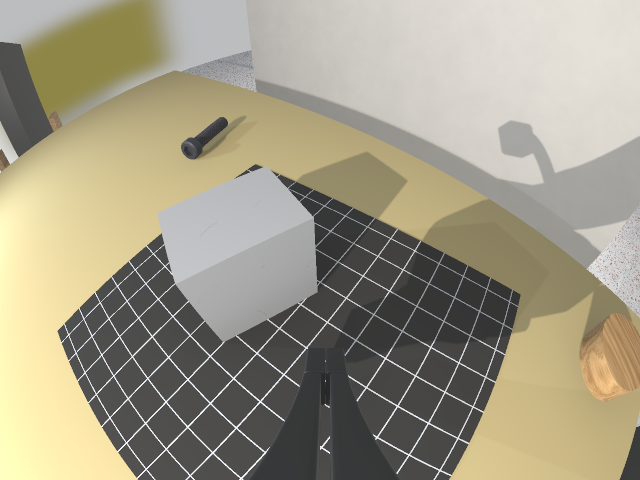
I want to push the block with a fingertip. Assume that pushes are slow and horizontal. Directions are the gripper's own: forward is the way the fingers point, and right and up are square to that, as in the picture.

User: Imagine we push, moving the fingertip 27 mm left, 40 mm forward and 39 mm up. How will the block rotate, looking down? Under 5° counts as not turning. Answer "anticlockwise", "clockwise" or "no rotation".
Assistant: anticlockwise

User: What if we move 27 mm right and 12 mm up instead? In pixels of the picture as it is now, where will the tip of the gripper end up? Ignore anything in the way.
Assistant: (381, 342)
